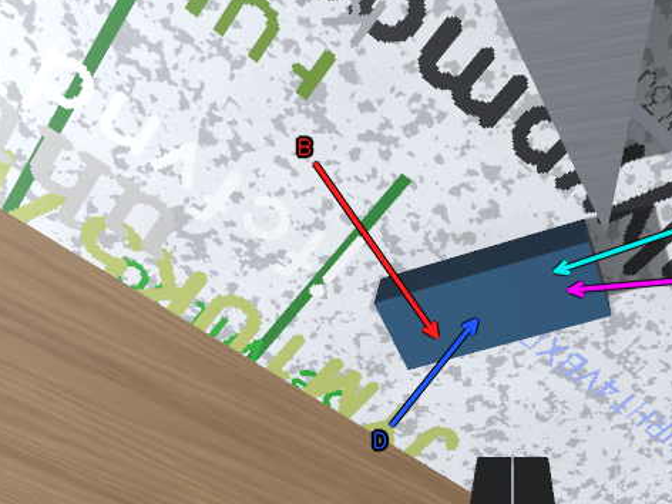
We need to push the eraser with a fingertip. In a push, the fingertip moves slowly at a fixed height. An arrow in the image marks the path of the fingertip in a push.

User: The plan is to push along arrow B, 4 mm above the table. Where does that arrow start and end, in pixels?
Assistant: From (315, 164) to (435, 335)

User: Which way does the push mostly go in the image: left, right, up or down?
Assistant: down

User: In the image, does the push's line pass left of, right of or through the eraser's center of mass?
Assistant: Left of it

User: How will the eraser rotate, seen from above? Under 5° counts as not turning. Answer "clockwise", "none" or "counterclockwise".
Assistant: counterclockwise
